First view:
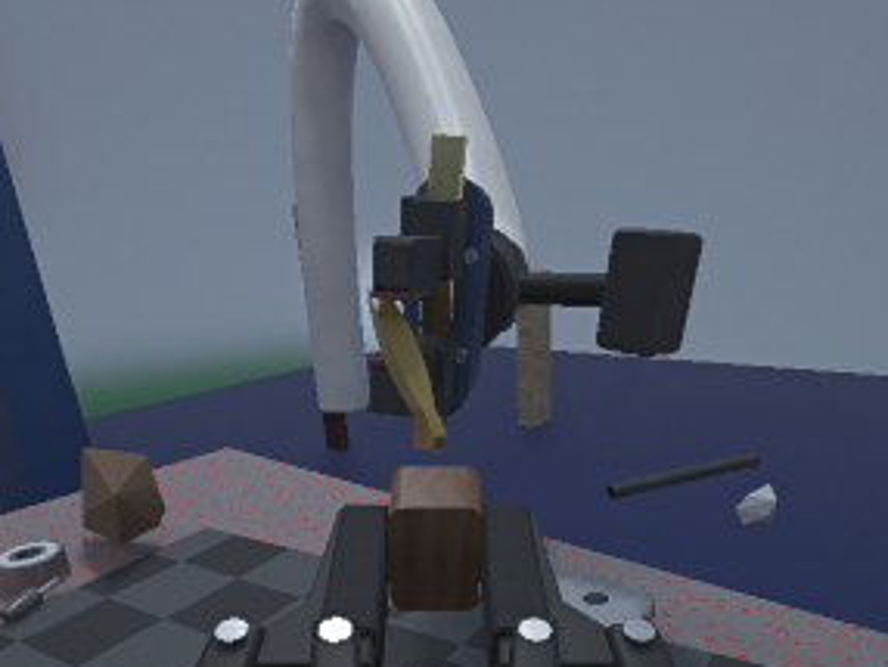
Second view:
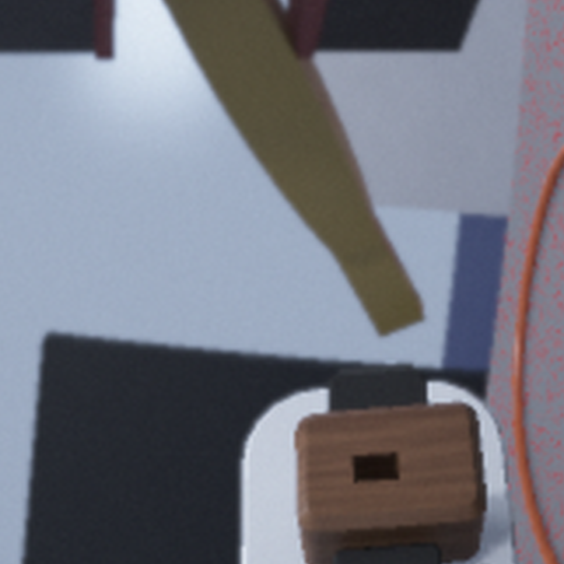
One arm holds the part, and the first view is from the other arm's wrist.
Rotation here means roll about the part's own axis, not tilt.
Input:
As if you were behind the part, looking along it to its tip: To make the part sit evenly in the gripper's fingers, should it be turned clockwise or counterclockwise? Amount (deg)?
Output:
9° counterclockwise
